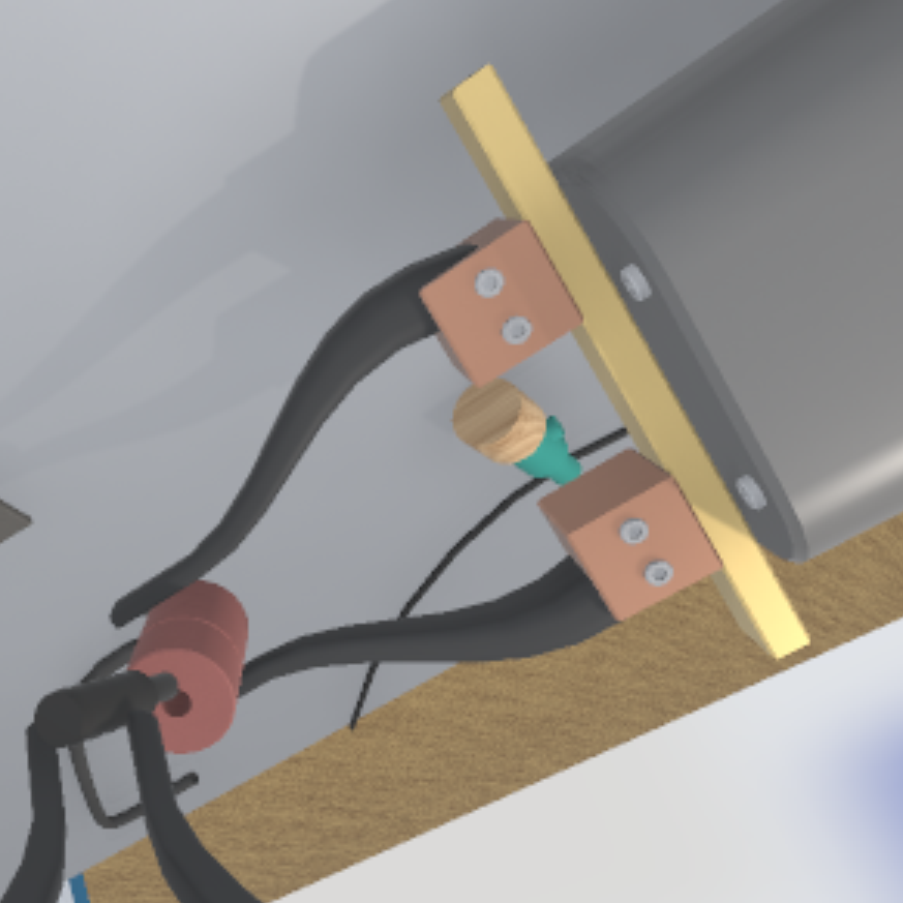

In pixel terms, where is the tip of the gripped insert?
x=166, y=685

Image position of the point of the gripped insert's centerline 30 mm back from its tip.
x=72, y=715

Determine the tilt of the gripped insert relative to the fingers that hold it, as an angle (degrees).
46°

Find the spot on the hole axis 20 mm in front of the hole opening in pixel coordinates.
x=158, y=764

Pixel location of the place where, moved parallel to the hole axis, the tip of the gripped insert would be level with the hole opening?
x=169, y=676

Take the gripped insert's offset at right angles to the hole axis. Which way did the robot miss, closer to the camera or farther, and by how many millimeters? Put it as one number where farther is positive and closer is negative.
-4.2 mm

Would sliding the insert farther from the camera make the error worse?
No

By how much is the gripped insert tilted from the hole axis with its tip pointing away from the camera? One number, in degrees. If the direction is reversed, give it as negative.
12

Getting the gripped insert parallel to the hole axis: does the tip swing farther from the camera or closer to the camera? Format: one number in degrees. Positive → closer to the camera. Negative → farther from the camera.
12

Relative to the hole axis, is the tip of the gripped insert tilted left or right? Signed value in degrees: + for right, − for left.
21

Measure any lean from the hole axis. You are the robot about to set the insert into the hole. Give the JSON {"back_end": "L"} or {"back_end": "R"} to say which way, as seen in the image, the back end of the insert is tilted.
{"back_end": "L"}

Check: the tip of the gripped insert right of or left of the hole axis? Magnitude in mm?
Left, 2.2 mm

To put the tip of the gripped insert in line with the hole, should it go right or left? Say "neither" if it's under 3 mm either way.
neither
